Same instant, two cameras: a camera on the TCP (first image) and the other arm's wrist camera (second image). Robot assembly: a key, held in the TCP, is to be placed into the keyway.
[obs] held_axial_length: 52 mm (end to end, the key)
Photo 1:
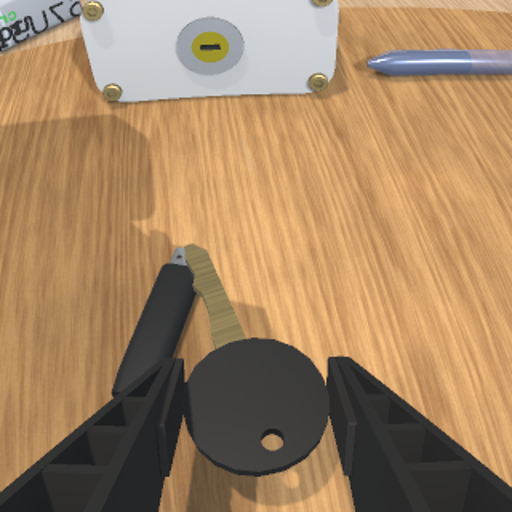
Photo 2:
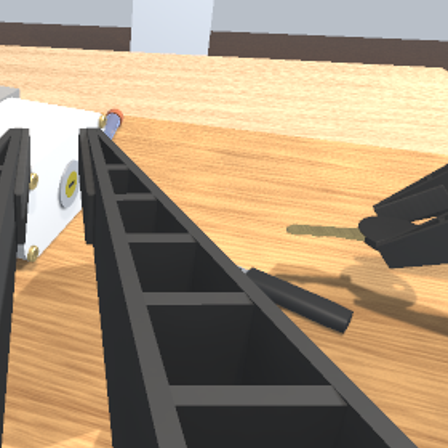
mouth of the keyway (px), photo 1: [210, 47]
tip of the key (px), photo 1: [188, 247]
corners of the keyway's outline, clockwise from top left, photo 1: [199, 45], [220, 44], [220, 49], [200, 50]
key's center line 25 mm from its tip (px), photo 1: [228, 341]
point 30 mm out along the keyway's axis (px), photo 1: [205, 97]
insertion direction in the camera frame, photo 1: [0.00, -0.87, 0.48]
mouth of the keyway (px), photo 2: [71, 184]
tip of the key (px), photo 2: [287, 229]
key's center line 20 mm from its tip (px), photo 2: [342, 233]
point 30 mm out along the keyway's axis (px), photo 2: [134, 199]
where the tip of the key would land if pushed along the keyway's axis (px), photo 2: [71, 178]
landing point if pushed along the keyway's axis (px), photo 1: [208, 39]

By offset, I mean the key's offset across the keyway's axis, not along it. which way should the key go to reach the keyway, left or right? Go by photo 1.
right

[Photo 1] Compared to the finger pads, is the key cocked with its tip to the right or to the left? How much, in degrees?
21° left

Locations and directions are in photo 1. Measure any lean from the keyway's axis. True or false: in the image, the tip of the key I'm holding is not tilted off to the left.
False

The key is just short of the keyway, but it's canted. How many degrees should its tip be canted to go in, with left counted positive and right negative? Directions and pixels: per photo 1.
-21°

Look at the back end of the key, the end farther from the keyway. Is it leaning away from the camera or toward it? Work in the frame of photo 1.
Toward it

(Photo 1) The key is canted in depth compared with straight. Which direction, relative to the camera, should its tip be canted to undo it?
Toward the camera

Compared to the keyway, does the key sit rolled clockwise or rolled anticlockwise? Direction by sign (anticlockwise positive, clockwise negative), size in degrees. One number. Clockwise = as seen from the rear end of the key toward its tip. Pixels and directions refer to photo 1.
-1

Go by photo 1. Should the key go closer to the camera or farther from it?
Farther

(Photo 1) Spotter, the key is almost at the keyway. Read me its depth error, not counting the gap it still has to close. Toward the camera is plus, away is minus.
+2.9 mm

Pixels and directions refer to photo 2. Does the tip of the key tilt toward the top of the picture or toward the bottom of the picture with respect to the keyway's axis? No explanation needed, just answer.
down

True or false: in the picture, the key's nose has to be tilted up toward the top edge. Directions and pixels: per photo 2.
True
